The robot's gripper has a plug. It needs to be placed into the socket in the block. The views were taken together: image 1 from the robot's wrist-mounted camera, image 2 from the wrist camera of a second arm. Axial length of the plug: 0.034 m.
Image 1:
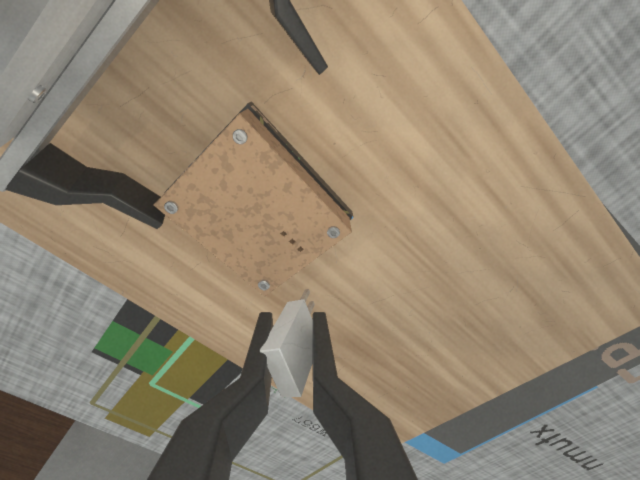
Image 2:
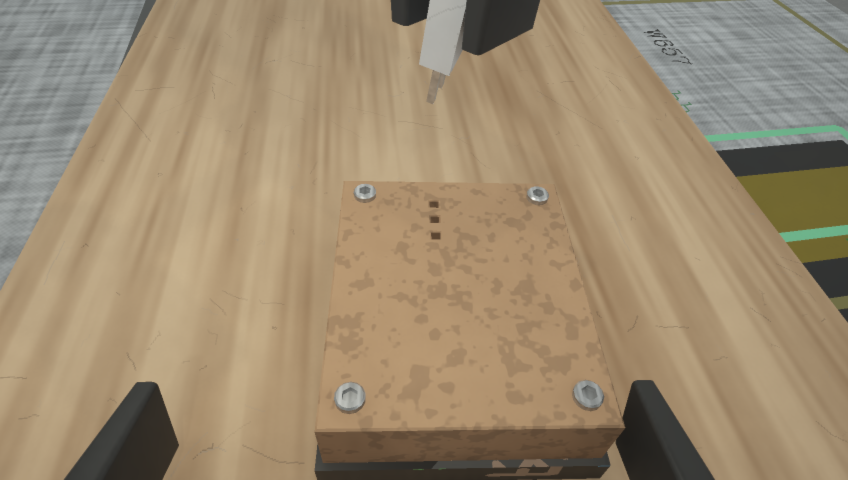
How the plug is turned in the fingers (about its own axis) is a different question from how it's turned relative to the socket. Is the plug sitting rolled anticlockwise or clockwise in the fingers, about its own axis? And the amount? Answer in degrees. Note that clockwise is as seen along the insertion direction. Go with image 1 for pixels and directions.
20 degrees anticlockwise

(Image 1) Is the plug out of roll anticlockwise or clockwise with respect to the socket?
clockwise

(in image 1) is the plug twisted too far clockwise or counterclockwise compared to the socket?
clockwise

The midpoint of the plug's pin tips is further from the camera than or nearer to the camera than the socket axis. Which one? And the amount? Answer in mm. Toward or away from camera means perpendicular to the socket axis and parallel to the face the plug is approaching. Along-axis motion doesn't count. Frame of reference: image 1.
9.2 mm further

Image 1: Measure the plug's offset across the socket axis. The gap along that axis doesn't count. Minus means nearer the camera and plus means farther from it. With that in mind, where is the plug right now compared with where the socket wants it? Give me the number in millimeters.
+9.2 mm

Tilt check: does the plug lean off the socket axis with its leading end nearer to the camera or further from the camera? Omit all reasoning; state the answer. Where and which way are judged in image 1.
further
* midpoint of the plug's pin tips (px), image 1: [312, 302]
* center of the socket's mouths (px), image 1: [292, 241]
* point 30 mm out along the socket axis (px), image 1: [284, 286]
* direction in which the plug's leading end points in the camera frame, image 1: [0.25, -0.35, 0.90]
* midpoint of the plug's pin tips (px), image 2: [439, 84]
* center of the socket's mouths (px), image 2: [435, 218]
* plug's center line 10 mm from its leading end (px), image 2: [447, 47]
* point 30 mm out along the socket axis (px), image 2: [444, 106]
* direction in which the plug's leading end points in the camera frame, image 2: [-0.15, 0.48, 0.86]
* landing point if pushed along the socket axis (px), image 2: [432, 179]
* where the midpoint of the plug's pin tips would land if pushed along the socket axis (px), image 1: [313, 262]

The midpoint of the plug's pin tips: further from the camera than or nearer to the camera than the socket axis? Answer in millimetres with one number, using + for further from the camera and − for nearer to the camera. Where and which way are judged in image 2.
13.7

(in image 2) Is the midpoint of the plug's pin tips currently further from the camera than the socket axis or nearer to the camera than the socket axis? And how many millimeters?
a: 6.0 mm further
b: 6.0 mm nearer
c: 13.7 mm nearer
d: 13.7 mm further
d

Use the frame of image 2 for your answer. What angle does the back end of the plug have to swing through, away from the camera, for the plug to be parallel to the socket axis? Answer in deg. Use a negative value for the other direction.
13

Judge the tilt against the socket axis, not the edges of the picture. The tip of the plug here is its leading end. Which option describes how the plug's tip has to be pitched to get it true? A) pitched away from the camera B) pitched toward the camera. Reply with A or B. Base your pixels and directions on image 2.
B
